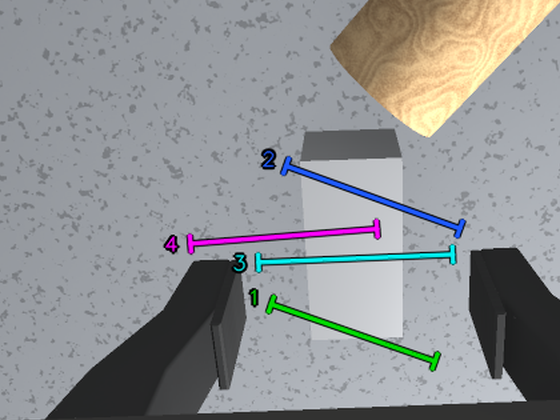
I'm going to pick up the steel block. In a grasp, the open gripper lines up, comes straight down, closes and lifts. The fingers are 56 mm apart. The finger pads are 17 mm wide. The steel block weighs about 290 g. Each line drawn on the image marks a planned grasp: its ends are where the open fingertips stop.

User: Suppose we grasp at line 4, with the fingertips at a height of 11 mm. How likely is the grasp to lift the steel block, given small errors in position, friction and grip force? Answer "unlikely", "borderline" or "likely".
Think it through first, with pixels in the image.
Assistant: Open fingertips: (190, 243) and (377, 228)
Way in: a finger hits the steel block at (383, 277).
Answer: unlikely
